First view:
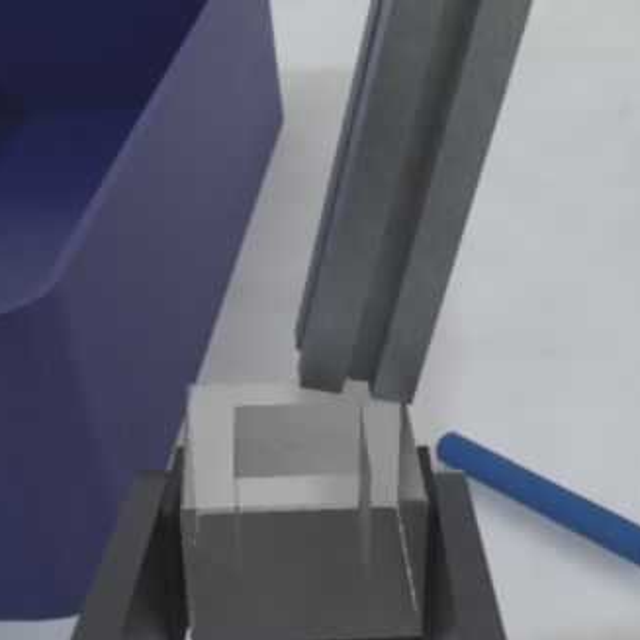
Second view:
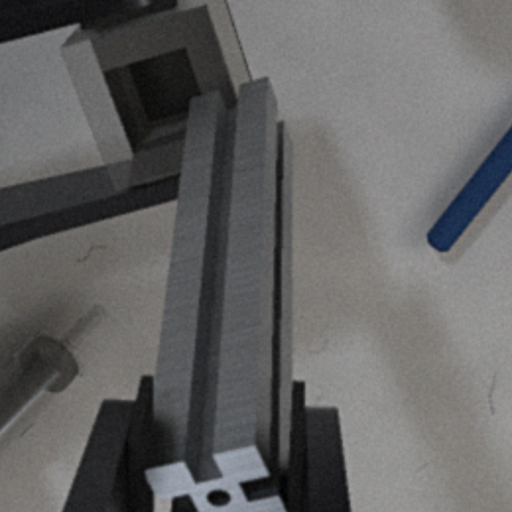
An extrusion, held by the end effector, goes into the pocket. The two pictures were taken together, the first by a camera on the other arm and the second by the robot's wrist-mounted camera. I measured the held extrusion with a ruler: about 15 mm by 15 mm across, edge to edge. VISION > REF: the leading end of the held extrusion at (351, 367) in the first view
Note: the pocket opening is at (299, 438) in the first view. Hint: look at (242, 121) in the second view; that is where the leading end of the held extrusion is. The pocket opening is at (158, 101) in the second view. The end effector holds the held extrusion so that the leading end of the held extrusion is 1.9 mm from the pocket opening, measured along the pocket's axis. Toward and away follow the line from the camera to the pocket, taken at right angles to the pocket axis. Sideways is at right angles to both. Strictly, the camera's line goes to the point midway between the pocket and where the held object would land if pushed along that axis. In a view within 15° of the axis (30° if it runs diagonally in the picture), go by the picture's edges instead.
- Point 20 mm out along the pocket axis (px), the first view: (297, 294)
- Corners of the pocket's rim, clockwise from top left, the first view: (233, 405), (360, 402), (371, 473), (233, 478)
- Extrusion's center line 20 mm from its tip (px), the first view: (387, 232)
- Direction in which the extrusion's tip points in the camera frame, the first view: [-0.24, 0.80, 0.54]
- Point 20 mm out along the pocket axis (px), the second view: (141, 134)
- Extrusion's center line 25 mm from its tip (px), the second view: (237, 194)
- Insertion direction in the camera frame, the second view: [0.04, -0.48, 0.88]
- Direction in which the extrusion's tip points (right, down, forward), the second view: [0.00, -0.65, 0.76]
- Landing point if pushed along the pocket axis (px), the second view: (243, 118)
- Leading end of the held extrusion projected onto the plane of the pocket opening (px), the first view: (351, 379)

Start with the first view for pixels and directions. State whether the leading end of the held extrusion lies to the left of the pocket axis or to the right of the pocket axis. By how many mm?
Right, 7 mm

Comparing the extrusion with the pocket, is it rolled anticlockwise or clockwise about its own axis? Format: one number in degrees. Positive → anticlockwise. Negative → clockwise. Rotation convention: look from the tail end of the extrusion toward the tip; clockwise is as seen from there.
0

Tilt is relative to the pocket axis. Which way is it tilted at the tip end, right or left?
left

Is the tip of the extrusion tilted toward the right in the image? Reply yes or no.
no

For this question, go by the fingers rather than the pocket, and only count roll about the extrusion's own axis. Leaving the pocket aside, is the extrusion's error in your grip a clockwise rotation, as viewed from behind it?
No

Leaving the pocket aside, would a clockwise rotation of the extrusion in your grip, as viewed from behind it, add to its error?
No

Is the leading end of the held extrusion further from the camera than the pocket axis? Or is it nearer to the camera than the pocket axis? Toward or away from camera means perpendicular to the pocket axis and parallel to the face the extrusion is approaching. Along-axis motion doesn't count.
Further

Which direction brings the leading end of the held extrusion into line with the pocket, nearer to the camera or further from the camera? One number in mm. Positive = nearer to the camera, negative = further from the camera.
+15

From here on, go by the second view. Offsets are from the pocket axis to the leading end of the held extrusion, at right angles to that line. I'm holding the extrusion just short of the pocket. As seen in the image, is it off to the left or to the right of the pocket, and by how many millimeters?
To the right, 16 mm

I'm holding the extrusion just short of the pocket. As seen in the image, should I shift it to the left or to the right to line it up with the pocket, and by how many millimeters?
To the left, 16 mm
